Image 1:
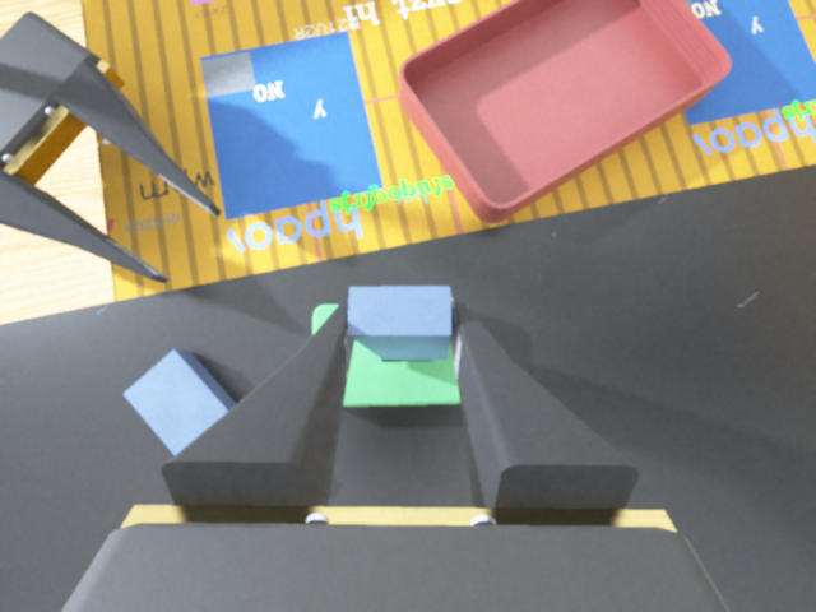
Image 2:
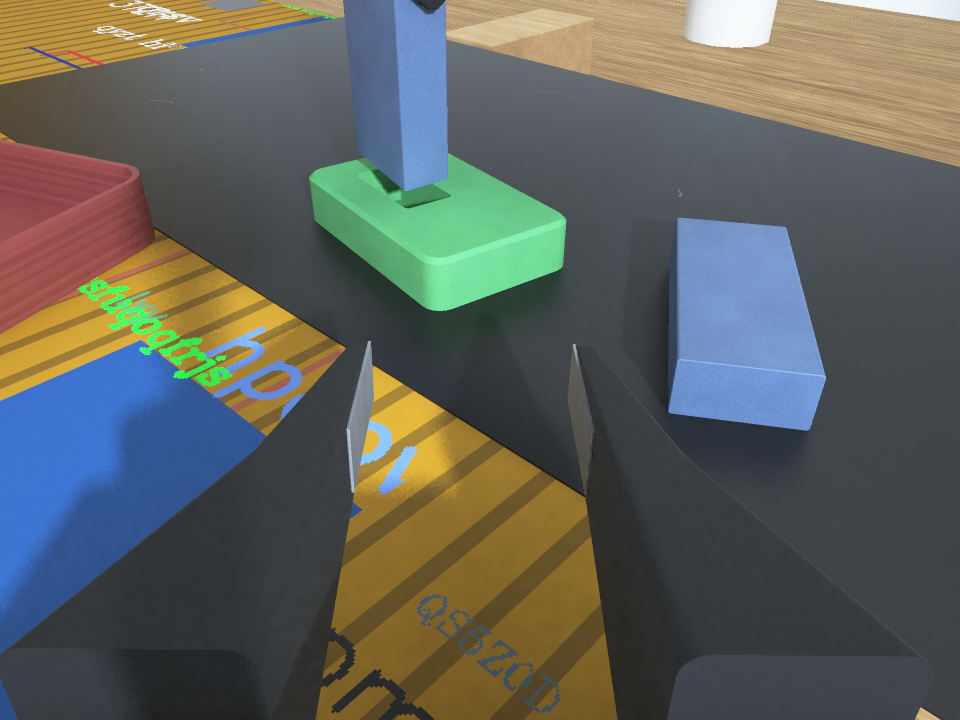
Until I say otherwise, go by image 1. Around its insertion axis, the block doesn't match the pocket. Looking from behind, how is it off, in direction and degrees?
Clockwise by 1.8°
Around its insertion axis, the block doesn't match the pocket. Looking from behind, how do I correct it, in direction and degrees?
Counter-clockwise by 1.8°
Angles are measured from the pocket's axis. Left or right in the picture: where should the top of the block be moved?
Right
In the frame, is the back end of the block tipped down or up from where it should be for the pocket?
up
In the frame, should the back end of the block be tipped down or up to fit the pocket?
down
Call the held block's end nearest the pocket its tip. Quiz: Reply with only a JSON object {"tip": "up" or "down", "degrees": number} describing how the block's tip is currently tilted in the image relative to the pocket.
{"tip": "down", "degrees": 3.1}
